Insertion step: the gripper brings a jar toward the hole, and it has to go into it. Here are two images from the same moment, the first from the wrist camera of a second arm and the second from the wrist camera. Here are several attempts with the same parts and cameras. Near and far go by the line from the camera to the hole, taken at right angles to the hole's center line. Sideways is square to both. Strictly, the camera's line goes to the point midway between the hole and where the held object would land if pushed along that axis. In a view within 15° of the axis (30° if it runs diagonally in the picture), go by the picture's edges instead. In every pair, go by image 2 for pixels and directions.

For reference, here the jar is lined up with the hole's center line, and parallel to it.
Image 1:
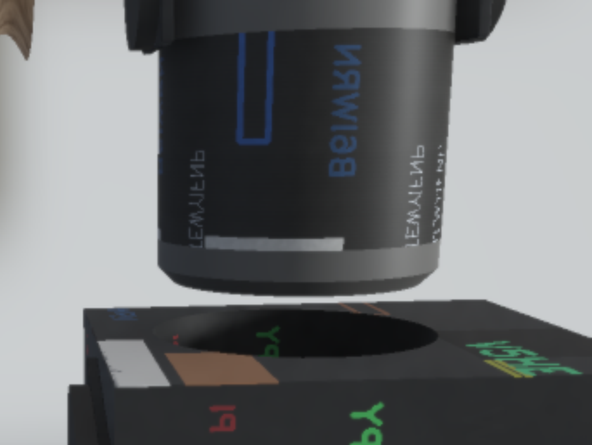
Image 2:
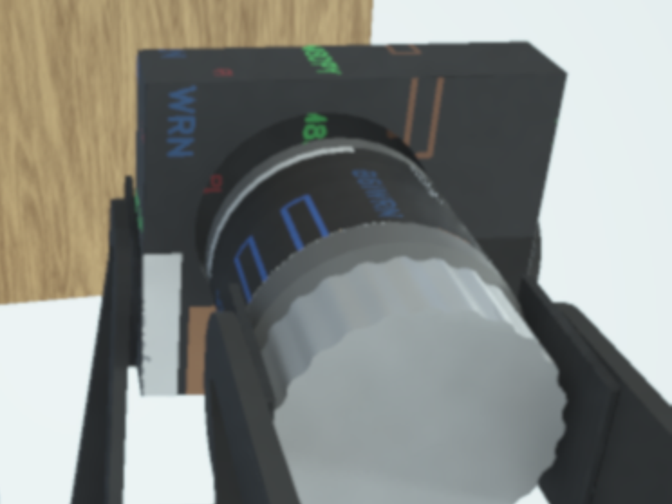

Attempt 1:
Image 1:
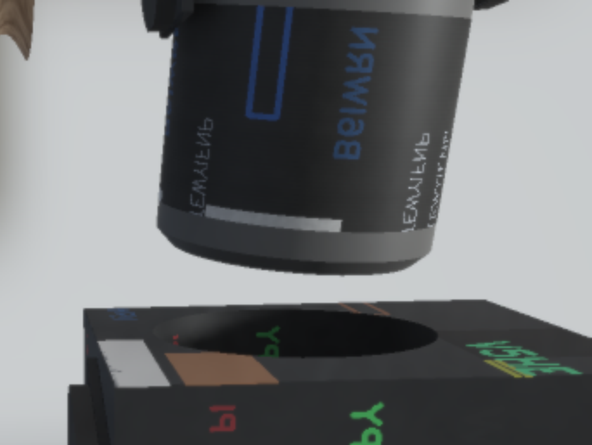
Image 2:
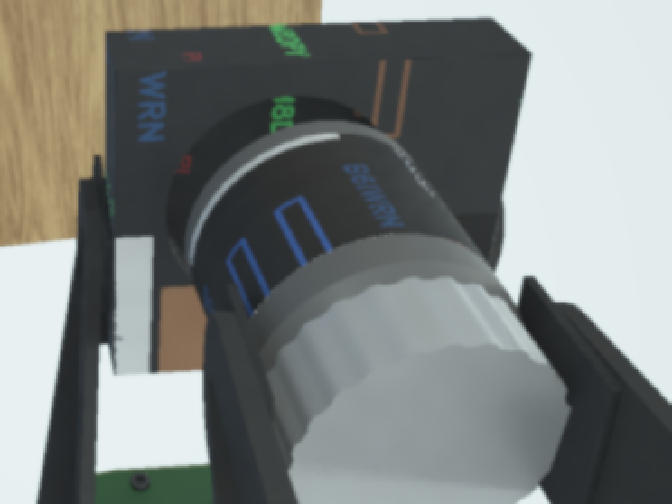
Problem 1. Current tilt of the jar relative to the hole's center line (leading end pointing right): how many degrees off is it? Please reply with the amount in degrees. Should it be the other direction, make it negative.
-1

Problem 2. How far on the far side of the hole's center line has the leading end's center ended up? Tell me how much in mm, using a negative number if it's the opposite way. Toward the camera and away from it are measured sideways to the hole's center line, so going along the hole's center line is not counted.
-3
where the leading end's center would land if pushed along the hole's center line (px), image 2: [284, 190]
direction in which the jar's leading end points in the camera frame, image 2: [-0.16, -0.62, 0.77]

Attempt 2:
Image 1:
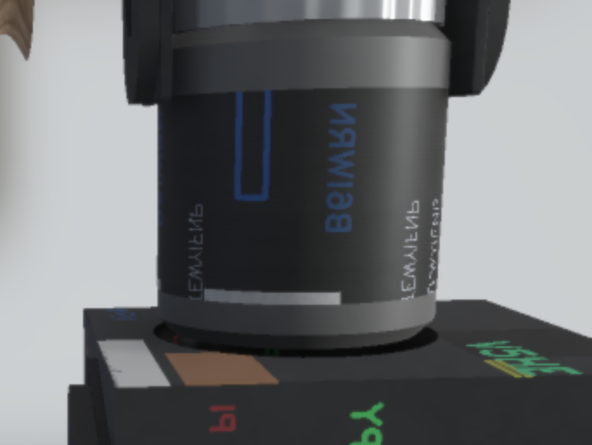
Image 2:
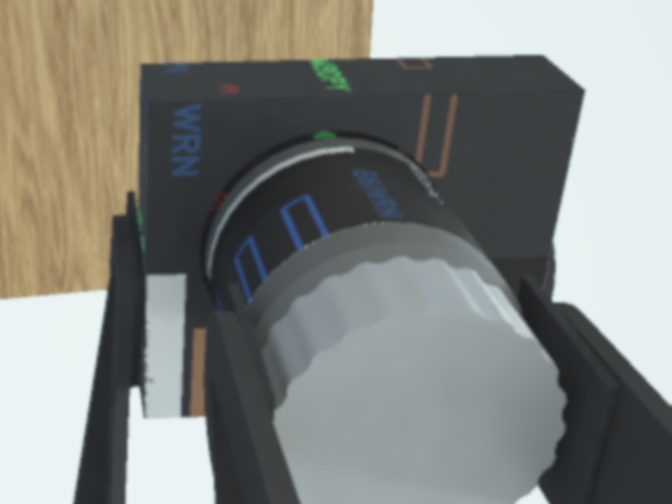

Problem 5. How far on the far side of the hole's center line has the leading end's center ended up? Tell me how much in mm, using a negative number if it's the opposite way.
0
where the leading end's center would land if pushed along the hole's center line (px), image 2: [322, 245]
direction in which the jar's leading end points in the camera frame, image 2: [-0.04, -0.51, 0.86]

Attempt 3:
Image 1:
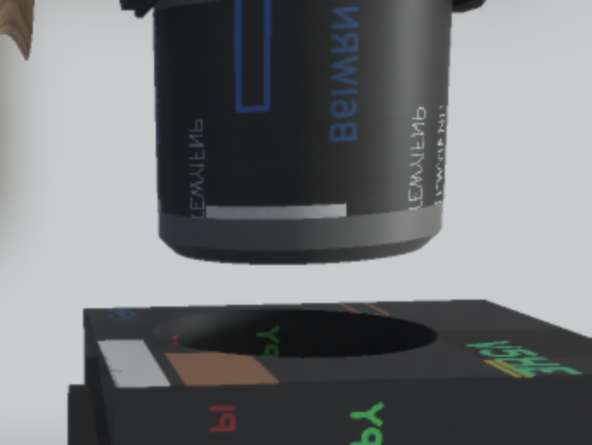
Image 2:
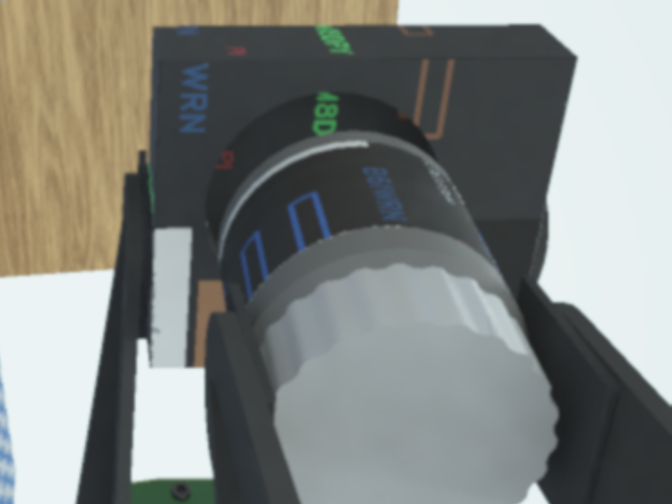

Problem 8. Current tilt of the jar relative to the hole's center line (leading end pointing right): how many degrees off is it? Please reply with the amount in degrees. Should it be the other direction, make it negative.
3
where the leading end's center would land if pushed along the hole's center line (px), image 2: [323, 204]
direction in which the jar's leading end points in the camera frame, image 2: [0.02, -0.55, 0.83]

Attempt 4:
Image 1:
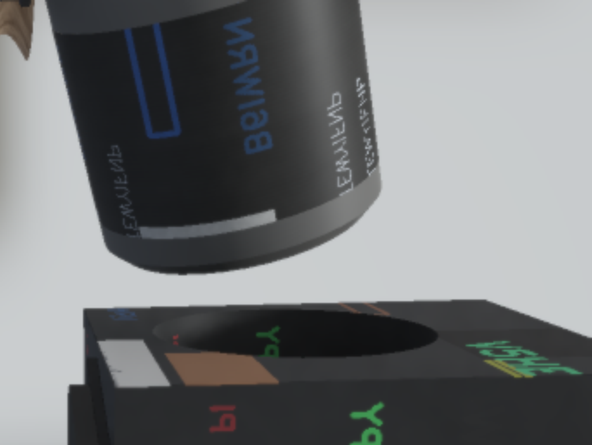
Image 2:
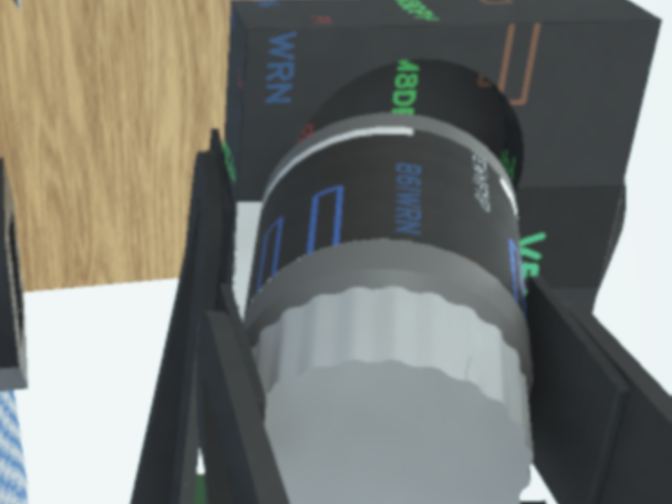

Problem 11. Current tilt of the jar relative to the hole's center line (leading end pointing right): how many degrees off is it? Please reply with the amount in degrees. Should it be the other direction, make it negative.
14

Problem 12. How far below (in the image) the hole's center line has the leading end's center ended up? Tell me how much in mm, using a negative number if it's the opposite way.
0
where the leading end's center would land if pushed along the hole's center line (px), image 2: [361, 173]
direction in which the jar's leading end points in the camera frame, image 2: [0.20, -0.67, 0.72]
